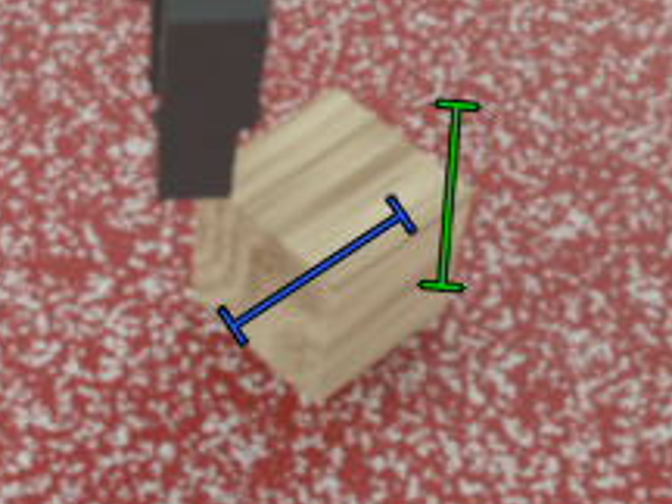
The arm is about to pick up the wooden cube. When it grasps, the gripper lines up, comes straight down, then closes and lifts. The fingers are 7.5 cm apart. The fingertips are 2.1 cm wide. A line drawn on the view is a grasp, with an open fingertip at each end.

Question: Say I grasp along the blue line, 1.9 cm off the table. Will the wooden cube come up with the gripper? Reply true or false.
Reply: true
